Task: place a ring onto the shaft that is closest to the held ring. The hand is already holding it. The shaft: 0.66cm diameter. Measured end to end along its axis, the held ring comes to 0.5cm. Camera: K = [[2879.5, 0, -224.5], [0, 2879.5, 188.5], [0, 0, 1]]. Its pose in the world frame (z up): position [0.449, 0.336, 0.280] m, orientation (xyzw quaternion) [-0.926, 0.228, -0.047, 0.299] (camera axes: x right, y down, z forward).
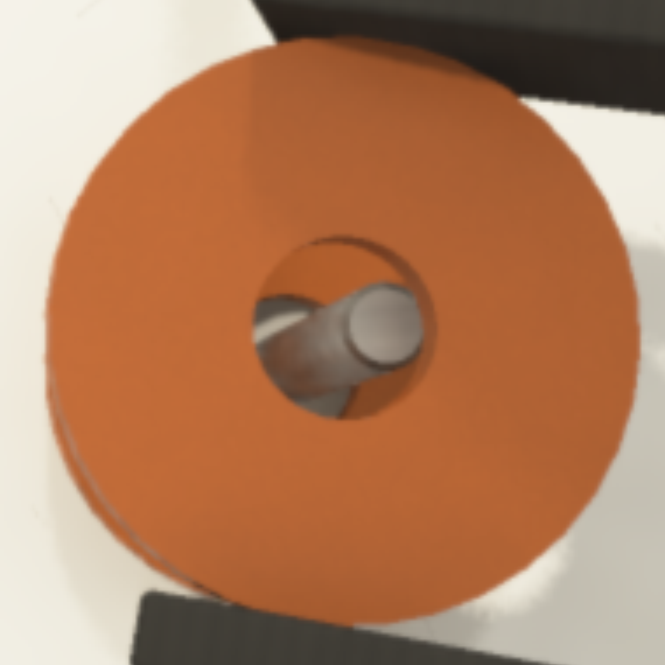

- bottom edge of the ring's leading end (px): (339, 624)
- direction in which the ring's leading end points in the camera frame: [0.00, 0.13, 0.99]
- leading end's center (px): (332, 332)

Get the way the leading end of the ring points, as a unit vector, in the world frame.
[0.18, 0.43, -0.88]
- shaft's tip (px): (386, 325)
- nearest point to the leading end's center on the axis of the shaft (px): (392, 323)

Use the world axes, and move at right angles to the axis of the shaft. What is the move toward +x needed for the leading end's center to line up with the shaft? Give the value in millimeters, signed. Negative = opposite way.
4.2
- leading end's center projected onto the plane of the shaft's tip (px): (327, 335)

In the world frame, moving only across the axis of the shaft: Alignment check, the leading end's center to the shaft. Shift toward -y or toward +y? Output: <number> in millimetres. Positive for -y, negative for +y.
1.4

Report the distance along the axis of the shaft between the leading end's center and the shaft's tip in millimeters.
Can't tell exactly when looking along the axis: about 0 to 17 mm. A side view would help.

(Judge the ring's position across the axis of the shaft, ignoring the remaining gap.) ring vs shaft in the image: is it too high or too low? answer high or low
low
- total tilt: 1 deg
